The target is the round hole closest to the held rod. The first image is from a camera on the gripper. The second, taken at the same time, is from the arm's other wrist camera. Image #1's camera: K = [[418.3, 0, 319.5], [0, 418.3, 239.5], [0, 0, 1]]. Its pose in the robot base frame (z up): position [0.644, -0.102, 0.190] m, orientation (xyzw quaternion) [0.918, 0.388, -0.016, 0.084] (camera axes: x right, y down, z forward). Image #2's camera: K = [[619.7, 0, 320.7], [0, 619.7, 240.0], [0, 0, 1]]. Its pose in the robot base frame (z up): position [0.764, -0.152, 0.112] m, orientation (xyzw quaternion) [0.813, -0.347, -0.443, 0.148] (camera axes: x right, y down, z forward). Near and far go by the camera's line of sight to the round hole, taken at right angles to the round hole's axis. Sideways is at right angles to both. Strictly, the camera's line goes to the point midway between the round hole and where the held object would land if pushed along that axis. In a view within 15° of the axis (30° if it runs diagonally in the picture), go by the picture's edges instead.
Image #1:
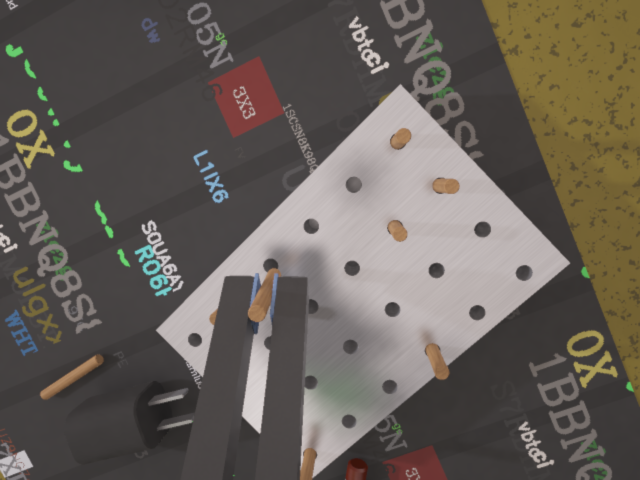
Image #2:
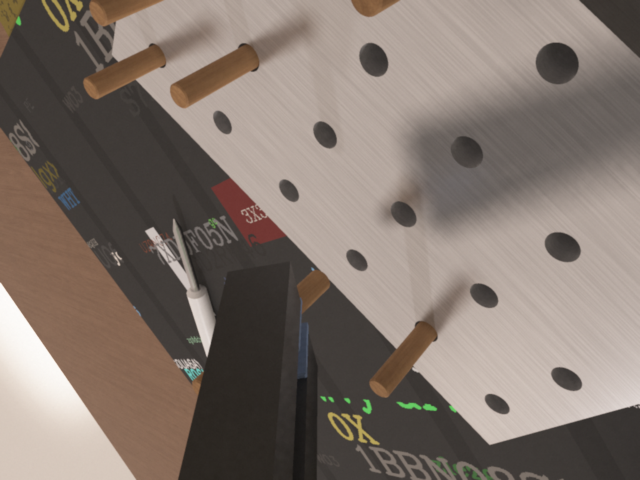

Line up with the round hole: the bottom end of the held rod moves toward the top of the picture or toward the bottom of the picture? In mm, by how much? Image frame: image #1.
Up, 1 mm

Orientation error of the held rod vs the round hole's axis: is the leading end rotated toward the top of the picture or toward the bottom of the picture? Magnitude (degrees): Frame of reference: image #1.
Up, 4°

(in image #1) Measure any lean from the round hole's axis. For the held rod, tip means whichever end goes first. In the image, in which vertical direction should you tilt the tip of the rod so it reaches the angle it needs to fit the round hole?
Down

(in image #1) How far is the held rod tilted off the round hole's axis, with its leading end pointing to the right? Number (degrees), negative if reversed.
-4
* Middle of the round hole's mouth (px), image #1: [270, 265]
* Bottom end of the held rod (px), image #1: [274, 274]
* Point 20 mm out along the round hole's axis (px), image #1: [259, 277]
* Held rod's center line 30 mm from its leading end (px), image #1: [261, 303]
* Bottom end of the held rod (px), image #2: [321, 279]
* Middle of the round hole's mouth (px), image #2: [356, 260]
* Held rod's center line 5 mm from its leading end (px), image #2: [307, 291]
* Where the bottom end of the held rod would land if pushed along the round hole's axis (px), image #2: [355, 246]
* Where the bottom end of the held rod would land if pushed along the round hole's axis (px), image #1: [280, 267]

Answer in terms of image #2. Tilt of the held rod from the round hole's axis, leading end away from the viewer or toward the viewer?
Away

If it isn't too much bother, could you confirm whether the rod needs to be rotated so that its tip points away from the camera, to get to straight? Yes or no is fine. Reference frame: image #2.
No

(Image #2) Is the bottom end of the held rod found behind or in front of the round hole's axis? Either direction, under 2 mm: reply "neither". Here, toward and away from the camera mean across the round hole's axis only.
In front

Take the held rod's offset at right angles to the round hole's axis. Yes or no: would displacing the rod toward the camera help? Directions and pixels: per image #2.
No
